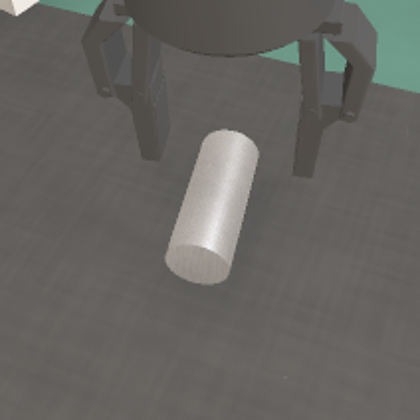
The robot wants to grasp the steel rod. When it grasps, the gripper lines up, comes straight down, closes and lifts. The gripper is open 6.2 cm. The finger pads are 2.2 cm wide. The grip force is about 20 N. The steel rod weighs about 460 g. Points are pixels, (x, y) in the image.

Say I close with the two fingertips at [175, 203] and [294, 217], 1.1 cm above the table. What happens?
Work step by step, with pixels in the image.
Way in: clear.
The fingers overlap it by 2.0 cm from their tips.
Width at the pads: 3.1 cm
Once gripped, the pads press on it head-on.
Weight: about 460 g
Center of mass: [214, 204], 0.1 cm horizontally from the middle of where it's gripped
The pads can hold that.
Answer: It's held firmly, and lifts cleanly.
